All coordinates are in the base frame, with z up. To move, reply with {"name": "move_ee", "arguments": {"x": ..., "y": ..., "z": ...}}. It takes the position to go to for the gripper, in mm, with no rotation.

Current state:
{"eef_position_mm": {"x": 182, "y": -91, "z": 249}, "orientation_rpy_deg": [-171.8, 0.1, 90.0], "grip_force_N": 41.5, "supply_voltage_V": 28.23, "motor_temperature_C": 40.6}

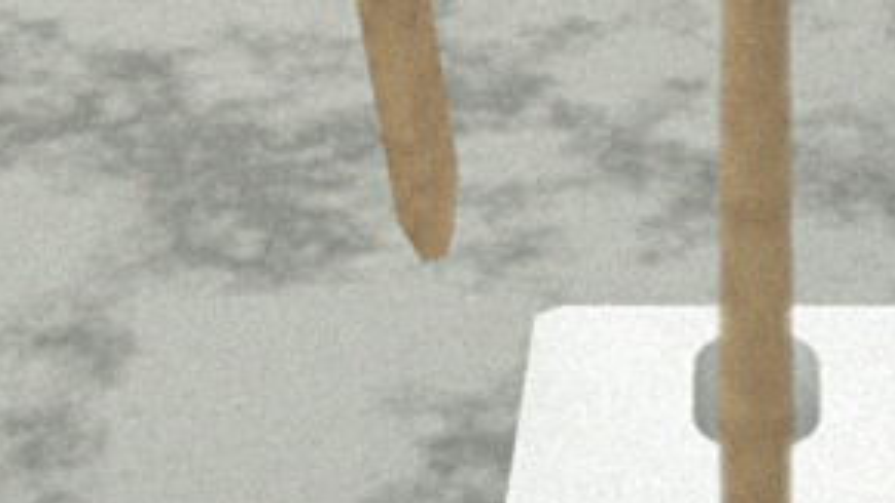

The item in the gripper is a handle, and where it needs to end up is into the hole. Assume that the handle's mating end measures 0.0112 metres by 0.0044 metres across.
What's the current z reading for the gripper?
249
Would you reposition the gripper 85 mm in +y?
{"name": "move_ee", "arguments": {"x": 182, "y": -6, "z": 249}}
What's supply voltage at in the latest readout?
28.23 V
